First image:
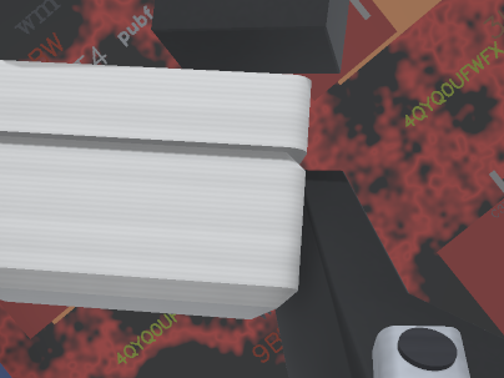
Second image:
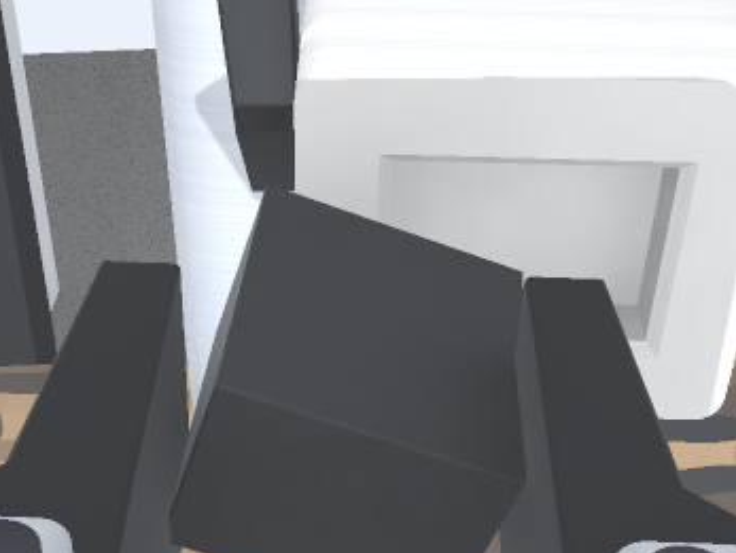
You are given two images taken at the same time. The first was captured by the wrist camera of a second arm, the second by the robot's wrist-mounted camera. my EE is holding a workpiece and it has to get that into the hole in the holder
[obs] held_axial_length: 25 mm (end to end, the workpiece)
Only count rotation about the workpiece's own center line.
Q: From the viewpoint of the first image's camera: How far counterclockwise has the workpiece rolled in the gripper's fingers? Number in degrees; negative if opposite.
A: 17
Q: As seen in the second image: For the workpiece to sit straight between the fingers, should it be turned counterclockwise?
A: Yes
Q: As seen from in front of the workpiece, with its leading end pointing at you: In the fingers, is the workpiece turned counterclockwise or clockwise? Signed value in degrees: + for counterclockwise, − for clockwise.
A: 17
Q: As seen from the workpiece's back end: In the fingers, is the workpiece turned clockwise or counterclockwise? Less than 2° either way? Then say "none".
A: Clockwise
